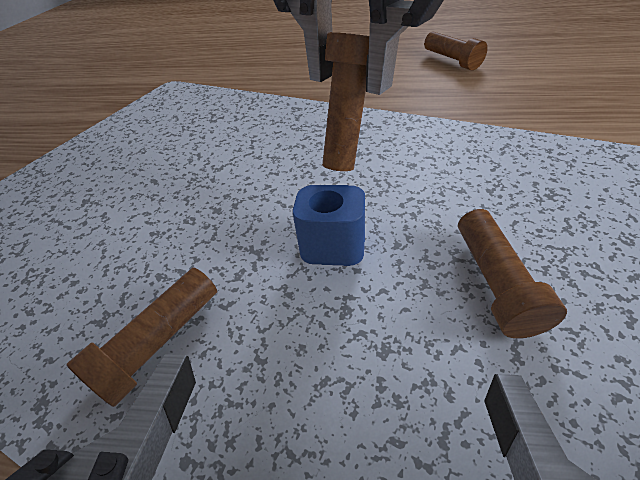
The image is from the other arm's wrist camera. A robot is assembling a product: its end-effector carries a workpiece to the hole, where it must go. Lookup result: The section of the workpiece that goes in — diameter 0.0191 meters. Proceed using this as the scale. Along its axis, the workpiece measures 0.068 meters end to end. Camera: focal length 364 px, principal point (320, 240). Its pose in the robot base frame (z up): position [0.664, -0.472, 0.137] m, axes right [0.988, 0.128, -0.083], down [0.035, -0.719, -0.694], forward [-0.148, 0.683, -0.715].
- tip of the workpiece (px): (338, 166)
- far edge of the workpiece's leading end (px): (336, 162)
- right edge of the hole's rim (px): (343, 200)
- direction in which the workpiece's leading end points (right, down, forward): [-0.10, 0.89, 0.45]
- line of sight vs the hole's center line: 50 deg
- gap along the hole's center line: 4.7 mm
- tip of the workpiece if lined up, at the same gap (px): (325, 194)
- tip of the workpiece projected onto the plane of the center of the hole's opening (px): (338, 173)
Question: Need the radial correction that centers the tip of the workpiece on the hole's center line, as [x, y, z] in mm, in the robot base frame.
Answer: [-4.5, -26.5, 0.0]
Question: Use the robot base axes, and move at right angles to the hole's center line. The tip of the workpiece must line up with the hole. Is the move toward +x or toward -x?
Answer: -x
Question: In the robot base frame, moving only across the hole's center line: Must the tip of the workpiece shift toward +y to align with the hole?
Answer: no
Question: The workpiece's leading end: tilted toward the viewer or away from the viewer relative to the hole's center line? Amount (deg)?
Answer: toward, 19 deg
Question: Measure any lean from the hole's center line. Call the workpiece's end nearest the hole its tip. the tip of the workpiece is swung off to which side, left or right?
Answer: left
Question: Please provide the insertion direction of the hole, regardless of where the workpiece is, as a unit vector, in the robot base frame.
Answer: [0.00, 0.00, -1.00]
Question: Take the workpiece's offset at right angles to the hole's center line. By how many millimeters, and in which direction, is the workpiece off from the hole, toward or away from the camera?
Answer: 25.5 mm away from the camera
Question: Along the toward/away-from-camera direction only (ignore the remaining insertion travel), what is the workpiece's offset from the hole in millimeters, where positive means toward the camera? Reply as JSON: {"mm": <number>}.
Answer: {"mm": -25.5}
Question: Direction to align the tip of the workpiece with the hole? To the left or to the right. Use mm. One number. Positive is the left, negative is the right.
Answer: 8.4
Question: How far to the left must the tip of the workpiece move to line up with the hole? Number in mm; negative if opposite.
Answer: 8.4
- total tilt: 22 deg
